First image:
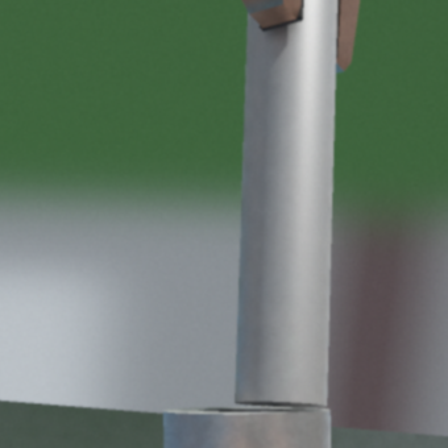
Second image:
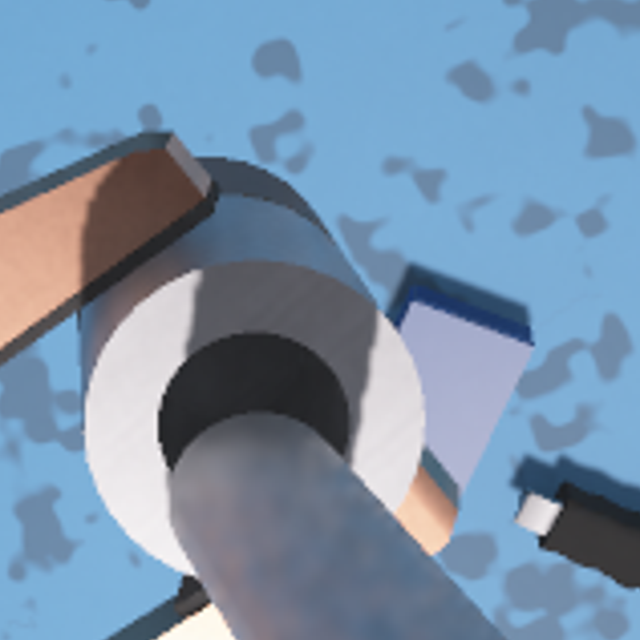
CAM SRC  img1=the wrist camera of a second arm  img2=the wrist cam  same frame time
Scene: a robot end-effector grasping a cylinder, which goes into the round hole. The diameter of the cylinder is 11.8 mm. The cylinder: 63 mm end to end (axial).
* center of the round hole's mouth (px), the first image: (244, 410)
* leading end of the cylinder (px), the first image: (280, 404)
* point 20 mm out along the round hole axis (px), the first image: (242, 263)
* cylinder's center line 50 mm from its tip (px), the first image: (290, 43)
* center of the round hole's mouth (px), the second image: (253, 425)
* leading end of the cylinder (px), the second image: (256, 499)
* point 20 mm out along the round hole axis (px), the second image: (279, 501)
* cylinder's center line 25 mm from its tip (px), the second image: (339, 612)
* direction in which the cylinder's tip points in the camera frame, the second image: [-0.01, -0.22, 0.98]
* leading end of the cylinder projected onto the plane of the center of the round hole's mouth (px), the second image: (256, 496)
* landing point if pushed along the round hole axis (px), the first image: (280, 410)
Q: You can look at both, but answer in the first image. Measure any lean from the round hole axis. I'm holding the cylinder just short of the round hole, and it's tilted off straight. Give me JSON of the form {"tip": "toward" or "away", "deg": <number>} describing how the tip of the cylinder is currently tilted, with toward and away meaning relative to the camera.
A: {"tip": "toward", "deg": 6}
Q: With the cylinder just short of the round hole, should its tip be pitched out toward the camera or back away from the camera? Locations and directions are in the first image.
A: Back away from the camera
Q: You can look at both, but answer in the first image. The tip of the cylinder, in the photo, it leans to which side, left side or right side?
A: left
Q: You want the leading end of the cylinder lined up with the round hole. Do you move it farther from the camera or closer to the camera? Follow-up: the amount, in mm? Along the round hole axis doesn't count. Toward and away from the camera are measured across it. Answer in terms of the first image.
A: farther, 1.6 mm
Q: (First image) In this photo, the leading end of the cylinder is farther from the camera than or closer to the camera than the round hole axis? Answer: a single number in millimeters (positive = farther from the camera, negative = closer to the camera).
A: -1.6
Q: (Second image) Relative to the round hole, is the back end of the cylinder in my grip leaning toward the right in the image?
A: Yes
